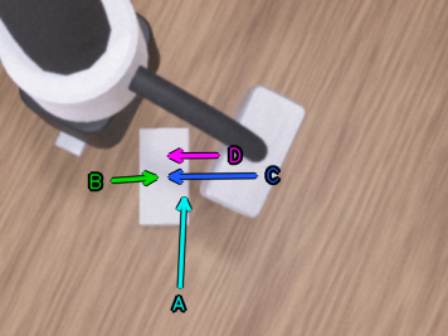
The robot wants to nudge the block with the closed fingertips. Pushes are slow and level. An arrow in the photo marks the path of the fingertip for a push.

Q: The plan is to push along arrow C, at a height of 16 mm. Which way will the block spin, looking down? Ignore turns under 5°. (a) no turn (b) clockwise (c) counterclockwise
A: a
